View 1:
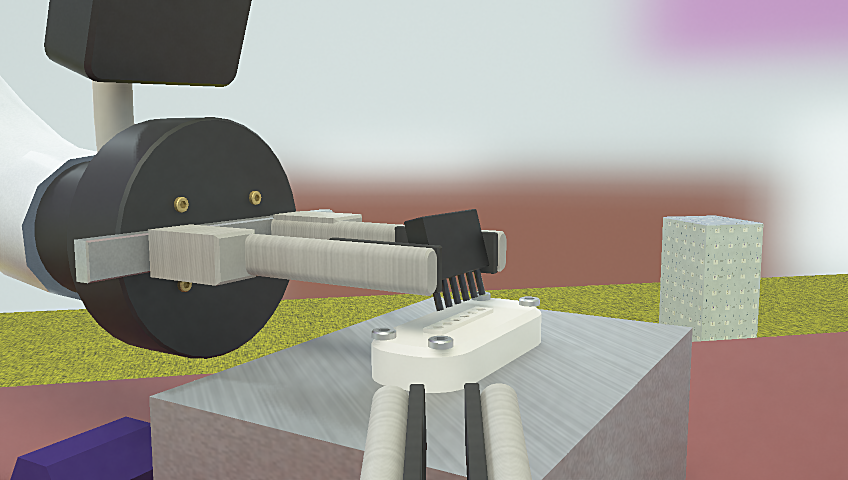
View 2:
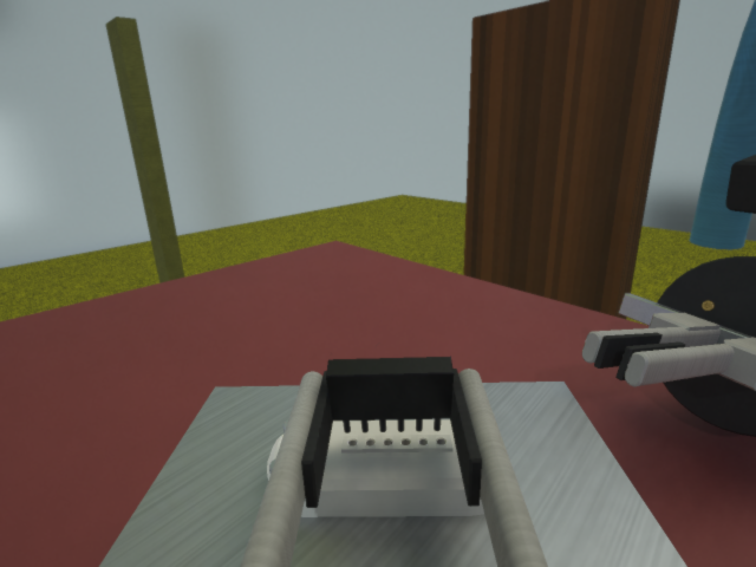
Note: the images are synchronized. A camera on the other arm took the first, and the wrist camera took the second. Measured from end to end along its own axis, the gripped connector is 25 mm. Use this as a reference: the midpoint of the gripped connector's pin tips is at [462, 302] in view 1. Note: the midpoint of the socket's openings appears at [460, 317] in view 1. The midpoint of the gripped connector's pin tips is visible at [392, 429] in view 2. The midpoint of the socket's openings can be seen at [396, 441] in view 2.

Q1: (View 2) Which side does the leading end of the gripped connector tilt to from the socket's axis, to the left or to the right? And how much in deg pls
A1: 0°
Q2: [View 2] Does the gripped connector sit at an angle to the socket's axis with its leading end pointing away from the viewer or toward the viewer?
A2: Away
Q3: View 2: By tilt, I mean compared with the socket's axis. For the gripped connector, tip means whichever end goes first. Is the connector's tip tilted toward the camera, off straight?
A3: No.
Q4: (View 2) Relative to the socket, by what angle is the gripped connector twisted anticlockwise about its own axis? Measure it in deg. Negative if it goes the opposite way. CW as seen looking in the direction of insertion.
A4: 0
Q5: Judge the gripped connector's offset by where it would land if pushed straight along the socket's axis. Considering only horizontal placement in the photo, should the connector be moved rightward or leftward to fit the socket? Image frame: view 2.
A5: It should be moved rightward.
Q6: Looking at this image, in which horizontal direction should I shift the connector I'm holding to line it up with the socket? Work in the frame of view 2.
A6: To the right.
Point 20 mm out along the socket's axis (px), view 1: [460, 247]
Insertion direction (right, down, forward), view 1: [0.00, 0.99, 0.13]
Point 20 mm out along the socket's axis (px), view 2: [395, 381]
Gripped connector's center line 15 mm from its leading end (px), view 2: [390, 393]
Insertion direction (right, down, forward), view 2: [0.03, 0.94, 0.34]
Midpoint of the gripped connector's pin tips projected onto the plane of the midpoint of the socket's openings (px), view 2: [392, 441]
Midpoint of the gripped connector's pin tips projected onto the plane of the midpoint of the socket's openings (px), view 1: [462, 316]
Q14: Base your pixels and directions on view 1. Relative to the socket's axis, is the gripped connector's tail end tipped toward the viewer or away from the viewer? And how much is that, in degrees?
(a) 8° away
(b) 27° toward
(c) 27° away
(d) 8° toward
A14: a
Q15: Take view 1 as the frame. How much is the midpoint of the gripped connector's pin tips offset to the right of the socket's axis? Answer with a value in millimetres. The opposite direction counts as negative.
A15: 0.6
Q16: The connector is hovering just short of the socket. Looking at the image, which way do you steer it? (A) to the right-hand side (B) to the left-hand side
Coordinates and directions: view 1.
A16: B
